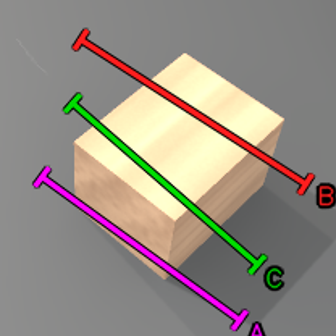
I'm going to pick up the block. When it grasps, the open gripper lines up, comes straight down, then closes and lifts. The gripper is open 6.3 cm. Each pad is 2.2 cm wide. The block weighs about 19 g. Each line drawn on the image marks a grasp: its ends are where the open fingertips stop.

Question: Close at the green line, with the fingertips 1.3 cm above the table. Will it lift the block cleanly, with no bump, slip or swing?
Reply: Yes
